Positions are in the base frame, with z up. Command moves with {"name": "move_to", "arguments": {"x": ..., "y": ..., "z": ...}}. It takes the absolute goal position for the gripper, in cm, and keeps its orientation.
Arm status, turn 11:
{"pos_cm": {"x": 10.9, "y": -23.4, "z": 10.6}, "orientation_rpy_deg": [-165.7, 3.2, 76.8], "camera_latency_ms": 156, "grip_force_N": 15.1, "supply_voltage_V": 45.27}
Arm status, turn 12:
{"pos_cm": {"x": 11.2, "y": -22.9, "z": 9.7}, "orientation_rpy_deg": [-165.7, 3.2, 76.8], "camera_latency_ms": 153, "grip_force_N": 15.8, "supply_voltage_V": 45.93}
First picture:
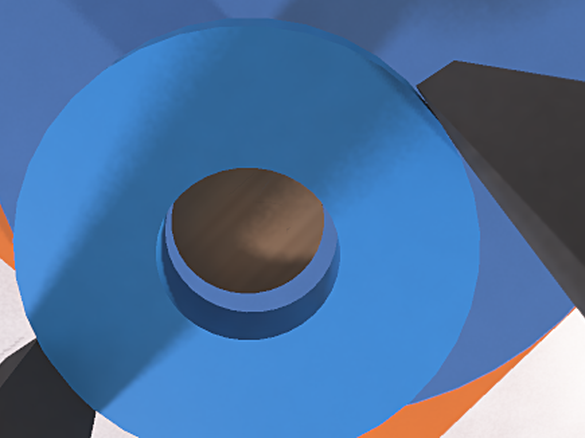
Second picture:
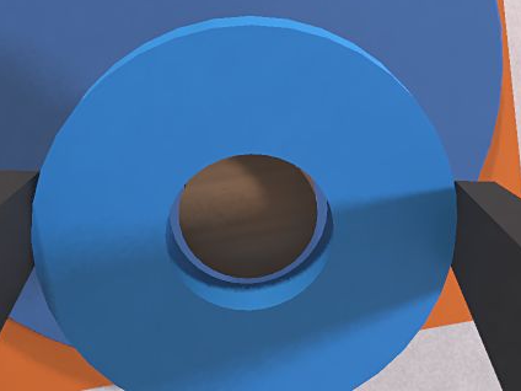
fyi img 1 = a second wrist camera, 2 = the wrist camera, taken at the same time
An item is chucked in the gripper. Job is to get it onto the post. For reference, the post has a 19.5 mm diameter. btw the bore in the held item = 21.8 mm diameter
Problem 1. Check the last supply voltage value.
45.93 V
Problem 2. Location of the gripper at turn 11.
{"x": 10.9, "y": -23.4, "z": 10.6}
